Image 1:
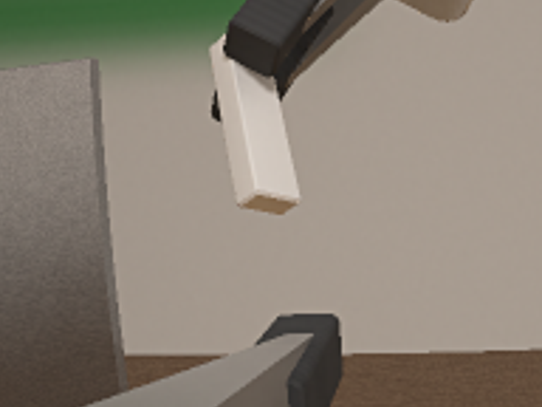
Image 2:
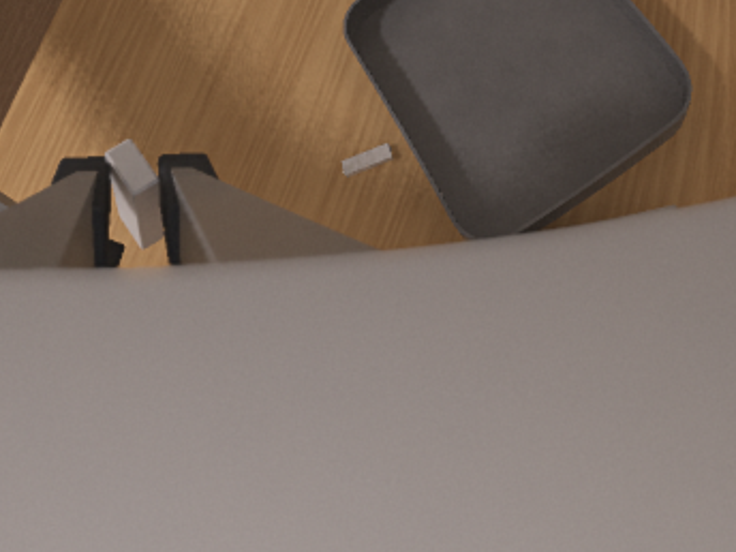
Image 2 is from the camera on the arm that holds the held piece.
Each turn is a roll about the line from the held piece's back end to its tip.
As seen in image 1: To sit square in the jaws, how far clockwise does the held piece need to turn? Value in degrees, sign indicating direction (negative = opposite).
-30
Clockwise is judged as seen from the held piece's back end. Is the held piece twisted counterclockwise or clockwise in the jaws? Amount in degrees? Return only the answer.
Counterclockwise, 30°
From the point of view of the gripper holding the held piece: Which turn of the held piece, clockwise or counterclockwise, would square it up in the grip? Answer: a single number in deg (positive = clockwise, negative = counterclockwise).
+30
